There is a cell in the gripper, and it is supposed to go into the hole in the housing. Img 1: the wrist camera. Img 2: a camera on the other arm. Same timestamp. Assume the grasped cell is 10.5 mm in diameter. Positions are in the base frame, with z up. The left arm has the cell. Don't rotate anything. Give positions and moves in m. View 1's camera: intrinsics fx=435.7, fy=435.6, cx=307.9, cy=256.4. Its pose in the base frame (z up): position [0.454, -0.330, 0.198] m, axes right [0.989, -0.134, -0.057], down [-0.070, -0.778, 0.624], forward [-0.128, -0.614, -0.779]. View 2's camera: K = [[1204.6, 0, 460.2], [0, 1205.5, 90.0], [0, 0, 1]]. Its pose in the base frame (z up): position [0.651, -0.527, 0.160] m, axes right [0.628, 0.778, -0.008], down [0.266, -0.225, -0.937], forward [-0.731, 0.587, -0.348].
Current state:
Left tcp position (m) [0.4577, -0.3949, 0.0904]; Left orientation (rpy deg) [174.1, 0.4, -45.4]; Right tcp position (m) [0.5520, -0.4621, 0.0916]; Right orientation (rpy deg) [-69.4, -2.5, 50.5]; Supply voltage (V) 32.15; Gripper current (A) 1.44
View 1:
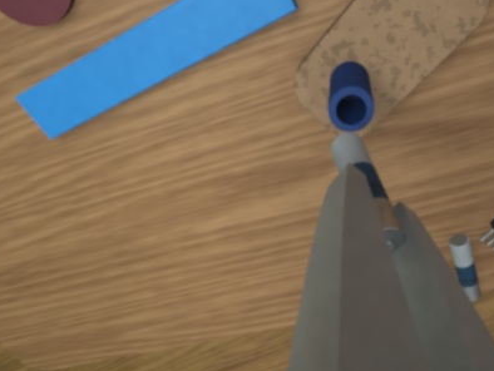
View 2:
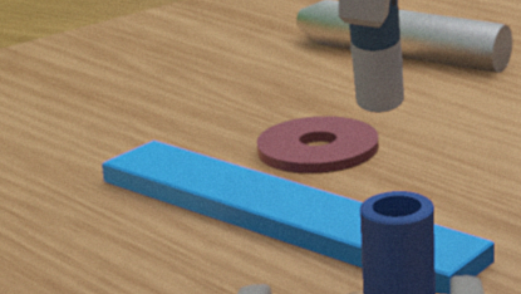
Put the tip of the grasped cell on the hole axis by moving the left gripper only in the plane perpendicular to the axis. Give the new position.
[0.4597, -0.3928, 0.0904]

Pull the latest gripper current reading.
1.44 A
